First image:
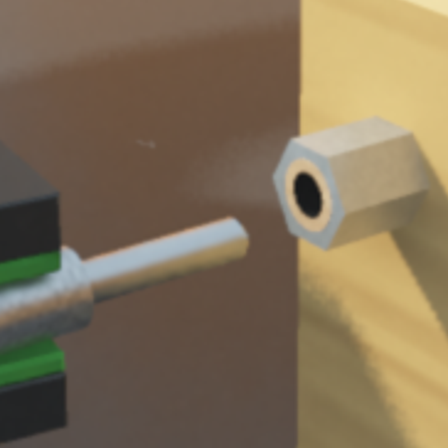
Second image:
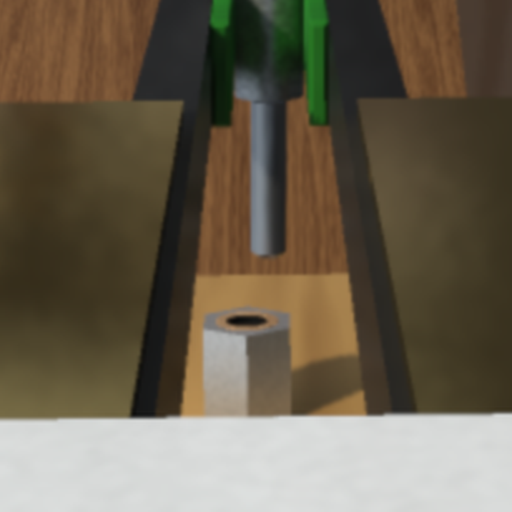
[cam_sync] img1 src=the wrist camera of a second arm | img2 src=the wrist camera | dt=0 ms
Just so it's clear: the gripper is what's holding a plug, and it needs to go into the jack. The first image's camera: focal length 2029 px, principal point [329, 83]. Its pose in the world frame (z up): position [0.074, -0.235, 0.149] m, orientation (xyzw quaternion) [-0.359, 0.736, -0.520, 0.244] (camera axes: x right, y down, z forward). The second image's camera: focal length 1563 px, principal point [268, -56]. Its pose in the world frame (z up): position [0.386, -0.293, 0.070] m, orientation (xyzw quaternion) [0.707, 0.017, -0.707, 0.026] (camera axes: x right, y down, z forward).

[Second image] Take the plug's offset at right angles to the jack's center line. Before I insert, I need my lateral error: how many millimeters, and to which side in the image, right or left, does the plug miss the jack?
2.5 mm, right
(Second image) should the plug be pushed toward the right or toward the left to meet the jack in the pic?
toward the left
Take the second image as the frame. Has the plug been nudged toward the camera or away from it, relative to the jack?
Toward it
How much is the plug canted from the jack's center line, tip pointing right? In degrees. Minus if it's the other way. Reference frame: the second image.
-1
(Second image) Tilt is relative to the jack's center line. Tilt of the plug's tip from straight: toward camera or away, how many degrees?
Away, 2°
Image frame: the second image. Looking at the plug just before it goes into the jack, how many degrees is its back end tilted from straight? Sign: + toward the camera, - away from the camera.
+2°
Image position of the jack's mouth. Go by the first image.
[308, 195]
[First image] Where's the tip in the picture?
[239, 236]
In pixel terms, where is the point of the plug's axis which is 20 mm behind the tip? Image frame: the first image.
[51, 293]
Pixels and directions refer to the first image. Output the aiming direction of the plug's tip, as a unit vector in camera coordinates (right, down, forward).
[0.80, -0.21, 0.56]
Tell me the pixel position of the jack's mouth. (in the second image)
[247, 321]
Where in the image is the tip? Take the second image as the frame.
[268, 255]
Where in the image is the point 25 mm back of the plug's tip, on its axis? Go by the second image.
[269, 32]
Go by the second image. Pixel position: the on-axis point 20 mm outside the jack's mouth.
[244, 143]
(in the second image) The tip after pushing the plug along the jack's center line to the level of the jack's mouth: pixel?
[269, 322]
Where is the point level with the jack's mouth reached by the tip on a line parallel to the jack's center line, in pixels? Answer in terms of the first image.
[303, 217]
